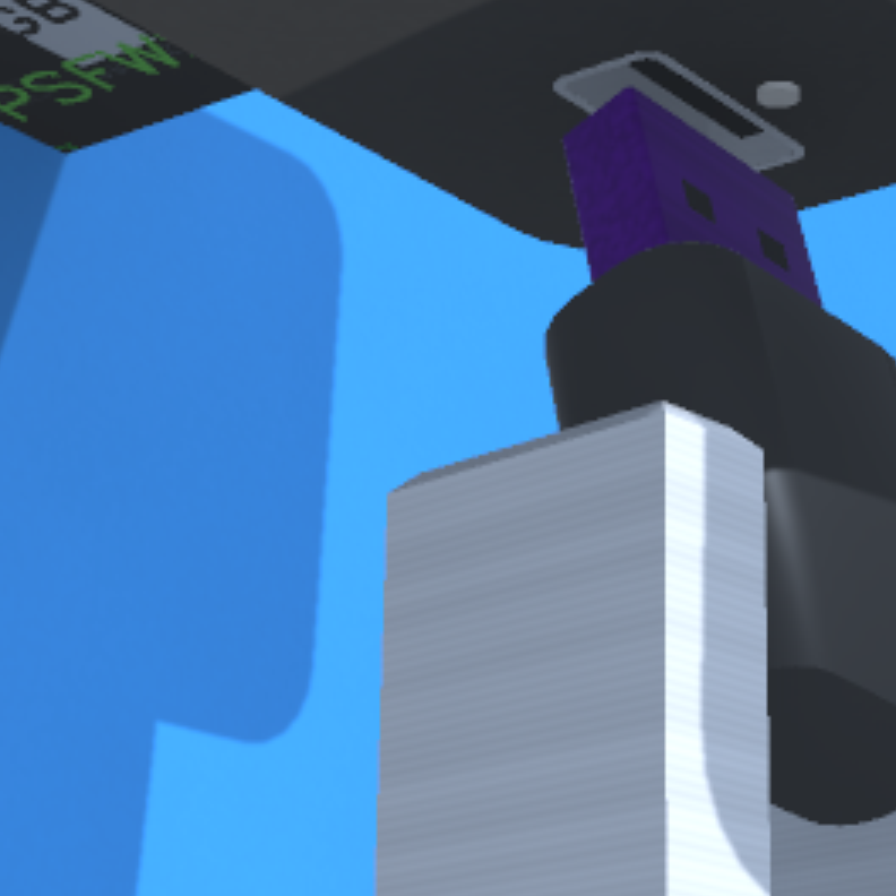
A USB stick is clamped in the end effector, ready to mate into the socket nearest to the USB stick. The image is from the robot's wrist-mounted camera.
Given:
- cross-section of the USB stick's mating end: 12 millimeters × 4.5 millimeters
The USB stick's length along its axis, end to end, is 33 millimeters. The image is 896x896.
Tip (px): [679, 166]
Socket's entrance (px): [682, 119]
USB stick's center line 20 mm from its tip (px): [758, 494]
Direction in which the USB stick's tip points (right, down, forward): [-0.17, -0.76, 0.62]
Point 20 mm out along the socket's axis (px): [684, 518]
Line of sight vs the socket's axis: 64°
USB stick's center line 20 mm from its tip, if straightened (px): [681, 570]
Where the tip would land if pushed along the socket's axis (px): [679, 117]
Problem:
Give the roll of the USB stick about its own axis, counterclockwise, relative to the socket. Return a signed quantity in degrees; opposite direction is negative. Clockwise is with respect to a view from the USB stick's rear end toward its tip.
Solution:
6
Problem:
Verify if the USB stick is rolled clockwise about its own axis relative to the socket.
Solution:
No
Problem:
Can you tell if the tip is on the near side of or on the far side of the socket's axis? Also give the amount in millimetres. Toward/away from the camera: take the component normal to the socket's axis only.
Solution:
0 mm
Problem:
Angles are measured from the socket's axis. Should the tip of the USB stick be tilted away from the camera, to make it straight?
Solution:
No
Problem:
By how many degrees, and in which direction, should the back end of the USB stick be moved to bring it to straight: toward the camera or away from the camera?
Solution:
19°, away from the camera
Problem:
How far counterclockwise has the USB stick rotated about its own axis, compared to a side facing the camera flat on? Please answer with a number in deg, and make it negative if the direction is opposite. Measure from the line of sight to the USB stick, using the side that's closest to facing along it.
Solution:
33
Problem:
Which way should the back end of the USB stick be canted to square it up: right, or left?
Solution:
It should be canted left.
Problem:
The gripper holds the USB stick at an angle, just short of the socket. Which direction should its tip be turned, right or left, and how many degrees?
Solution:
Right, 10 degrees
